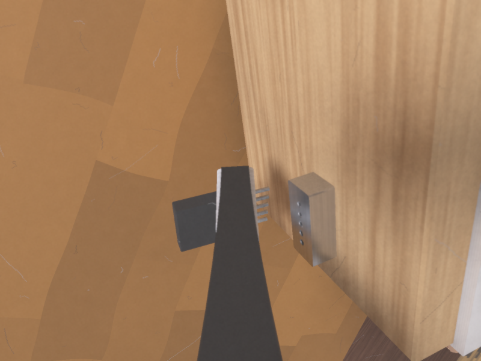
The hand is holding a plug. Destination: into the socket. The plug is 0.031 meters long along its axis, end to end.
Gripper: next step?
Swing the plug's back end 5 degrees down in the image, pivoting on its tip. Turn it 14 degrees counterclockwise, as seen from its back end. Move the plug 9.5 mm down in the image and 12.7 mm closer to the camera. Then push it straight in.
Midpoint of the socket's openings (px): (300, 224)
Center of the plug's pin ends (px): (267, 204)
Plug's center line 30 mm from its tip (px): (179, 227)
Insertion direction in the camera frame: [0.91, -0.30, 0.29]
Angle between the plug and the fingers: 71 degrees
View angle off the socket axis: 67 degrees
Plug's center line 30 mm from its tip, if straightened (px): (182, 234)
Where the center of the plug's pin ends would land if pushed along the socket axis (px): (276, 201)
